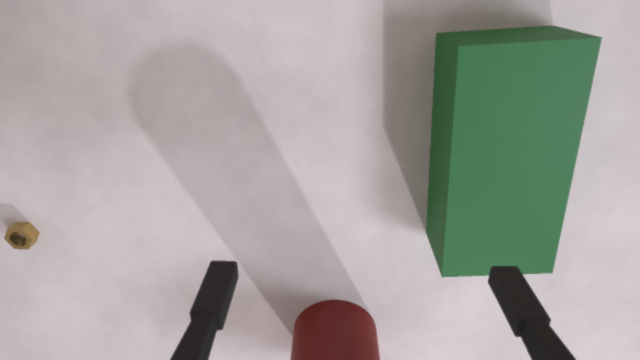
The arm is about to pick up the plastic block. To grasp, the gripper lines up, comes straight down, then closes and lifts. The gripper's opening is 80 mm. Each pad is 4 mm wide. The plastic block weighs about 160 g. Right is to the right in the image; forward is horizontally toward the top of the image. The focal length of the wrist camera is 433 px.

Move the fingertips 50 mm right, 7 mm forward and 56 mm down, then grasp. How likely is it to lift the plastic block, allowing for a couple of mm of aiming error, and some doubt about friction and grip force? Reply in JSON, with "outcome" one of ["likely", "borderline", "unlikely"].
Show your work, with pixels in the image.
Open fingertips: (378, 175) and (566, 178)
Their height above the table: 23 mm
Way in: clear.
The fingers overlap it by 13 mm from their tips.
Width at the pads: 48 mm
Once gripped, the pads press on it head-on.
Weight: about 160 g
Center of mass: (495, 155), 8 mm horizontally from the middle of where it's gripped
The pads can hold that.
Answer: {"outcome": "likely"}

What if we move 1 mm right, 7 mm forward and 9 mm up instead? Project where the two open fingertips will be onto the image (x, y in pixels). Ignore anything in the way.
(233, 270) and (504, 275)

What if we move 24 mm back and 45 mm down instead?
(262, 249) and (445, 253)

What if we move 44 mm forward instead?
(225, 139) and (516, 143)
